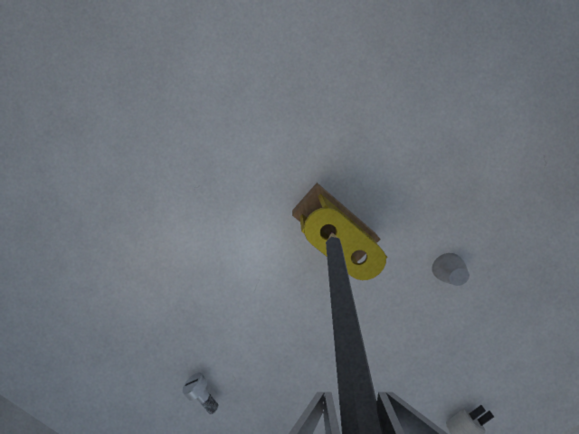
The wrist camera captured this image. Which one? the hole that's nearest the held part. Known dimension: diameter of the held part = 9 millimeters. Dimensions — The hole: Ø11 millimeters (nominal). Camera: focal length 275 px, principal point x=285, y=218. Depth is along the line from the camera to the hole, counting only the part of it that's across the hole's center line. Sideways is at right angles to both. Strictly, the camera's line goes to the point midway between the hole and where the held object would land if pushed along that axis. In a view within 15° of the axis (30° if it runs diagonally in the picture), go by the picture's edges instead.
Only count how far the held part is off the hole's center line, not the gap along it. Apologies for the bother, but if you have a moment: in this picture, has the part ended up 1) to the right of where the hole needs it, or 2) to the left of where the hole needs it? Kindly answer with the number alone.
1

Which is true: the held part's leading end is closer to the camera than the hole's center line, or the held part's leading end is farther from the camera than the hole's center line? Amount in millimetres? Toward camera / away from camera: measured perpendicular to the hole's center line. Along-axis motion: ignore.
closer, 3.3 mm

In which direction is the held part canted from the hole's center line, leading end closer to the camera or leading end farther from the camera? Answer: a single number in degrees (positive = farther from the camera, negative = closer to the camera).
+2.1

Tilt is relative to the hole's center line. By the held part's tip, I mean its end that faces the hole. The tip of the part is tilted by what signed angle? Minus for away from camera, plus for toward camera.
-2.1°

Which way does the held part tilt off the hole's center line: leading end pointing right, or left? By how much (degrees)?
right, 4.6°

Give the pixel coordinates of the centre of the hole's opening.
x=328, y=232

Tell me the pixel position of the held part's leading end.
x=332, y=233

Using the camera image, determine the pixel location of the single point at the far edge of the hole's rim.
x=331, y=239

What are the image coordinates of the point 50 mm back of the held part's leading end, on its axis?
x=338, y=272

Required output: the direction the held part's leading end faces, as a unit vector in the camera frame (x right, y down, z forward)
[0.11, -0.30, 0.95]

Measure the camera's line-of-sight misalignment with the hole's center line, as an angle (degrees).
21.7°

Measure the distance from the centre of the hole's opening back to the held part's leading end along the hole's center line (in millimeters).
11.4 mm

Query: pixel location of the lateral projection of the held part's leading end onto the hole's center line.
x=330, y=238

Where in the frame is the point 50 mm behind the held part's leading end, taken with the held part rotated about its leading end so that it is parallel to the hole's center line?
x=348, y=272

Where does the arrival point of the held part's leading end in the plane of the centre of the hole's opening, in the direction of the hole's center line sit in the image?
x=329, y=226
